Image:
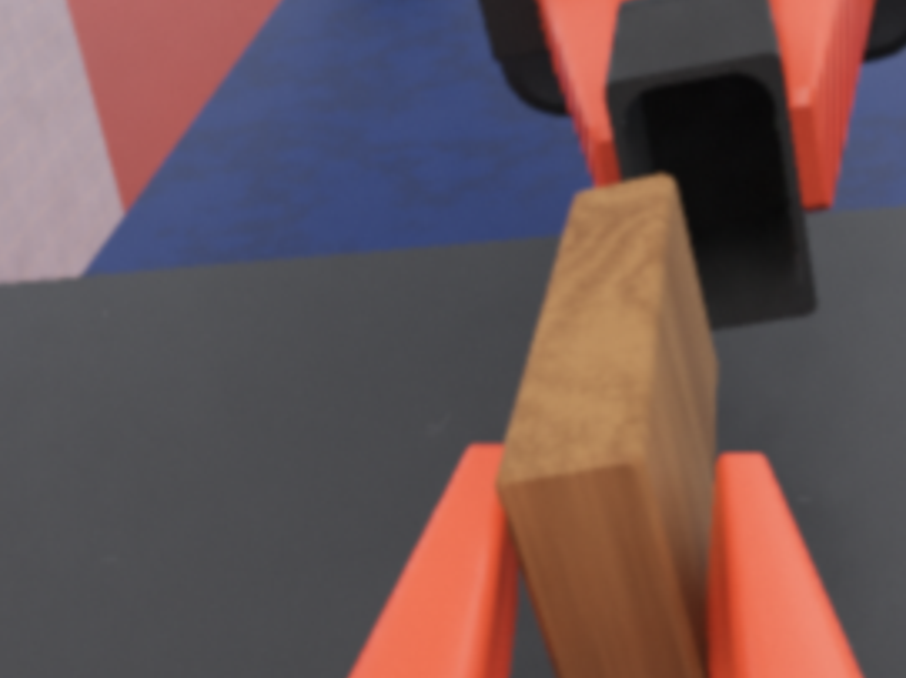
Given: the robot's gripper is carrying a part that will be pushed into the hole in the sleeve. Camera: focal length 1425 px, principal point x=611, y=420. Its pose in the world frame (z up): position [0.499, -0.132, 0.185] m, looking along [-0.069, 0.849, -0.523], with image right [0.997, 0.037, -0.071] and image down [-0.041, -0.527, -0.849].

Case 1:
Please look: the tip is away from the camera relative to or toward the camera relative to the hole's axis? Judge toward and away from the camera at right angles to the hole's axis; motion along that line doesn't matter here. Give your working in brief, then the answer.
Tip at x=646, y=284, hole at x=713, y=203
Gap along the axis ≈ 21.1 mm
Pushed straight in, it lands at x=650, y=212
Its miss has a component of 9.2 px away from the camera
Scale that way ≈ 7.51 px/mm
Offset = 9.2 / 7.51 = 1.2 mm
Answer: away
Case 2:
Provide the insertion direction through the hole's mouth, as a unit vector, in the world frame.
[0.01, 1.00, -0.02]
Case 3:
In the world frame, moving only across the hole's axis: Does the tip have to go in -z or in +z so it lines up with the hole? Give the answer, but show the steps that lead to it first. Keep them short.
Move right ≈ 7.8 mm, along [1.00, -0.01, -0.05]
Move away from the camera ≈ -1.2 mm, along [-0.05, -0.02, -1.00]
z: 7.8 × -0.05 + -1.2 × -1.0 = 0.8 mm
Answer: +z
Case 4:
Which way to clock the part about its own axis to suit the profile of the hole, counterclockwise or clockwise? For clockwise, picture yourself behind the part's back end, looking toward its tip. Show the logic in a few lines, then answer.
Across its tip, its midline runs from x=603, y=292 to x=690, y=275
Matched to the hole, that would run from x=603, y=290 to x=690, y=277
So it's rolled about 2° counterclockwise
Answer: clockwise
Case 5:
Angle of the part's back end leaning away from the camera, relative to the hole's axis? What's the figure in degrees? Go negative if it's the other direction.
-2
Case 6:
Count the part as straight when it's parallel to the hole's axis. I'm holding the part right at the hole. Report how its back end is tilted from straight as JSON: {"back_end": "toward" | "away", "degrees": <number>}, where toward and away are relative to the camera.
{"back_end": "toward", "degrees": 2}
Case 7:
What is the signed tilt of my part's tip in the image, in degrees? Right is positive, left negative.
2°
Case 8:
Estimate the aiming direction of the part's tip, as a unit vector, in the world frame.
[0.03, 1.00, -0.05]
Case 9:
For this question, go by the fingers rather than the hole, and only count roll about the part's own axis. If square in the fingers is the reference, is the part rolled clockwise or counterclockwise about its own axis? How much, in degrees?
15 degrees counterclockwise
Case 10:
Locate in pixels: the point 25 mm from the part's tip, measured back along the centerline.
x=633, y=387
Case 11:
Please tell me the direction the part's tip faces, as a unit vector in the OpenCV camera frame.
[0.07, -0.48, 0.87]
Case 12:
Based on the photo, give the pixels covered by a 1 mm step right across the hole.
8.1
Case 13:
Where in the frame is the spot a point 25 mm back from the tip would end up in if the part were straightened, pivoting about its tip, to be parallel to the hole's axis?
x=640, y=393
